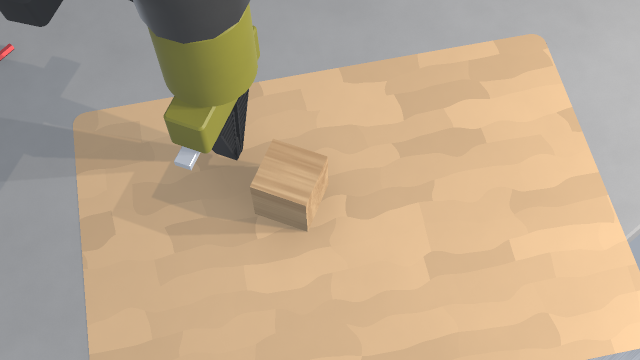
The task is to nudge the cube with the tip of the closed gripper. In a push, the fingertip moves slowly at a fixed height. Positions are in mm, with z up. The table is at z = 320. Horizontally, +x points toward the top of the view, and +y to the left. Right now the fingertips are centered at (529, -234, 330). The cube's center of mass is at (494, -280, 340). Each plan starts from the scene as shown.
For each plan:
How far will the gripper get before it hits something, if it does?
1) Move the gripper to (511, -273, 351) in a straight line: About 28 mm
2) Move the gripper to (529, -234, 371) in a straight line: All the way
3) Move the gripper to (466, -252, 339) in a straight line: About 43 mm
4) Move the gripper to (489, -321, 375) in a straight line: About 28 mm
